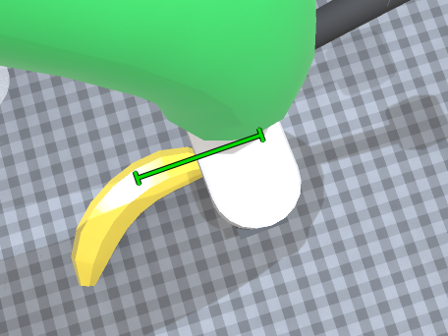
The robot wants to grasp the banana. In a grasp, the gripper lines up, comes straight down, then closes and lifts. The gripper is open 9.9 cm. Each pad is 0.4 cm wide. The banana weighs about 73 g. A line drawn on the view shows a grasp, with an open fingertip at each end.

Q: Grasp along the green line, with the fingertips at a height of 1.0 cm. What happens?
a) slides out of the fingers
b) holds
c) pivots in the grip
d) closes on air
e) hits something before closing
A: e
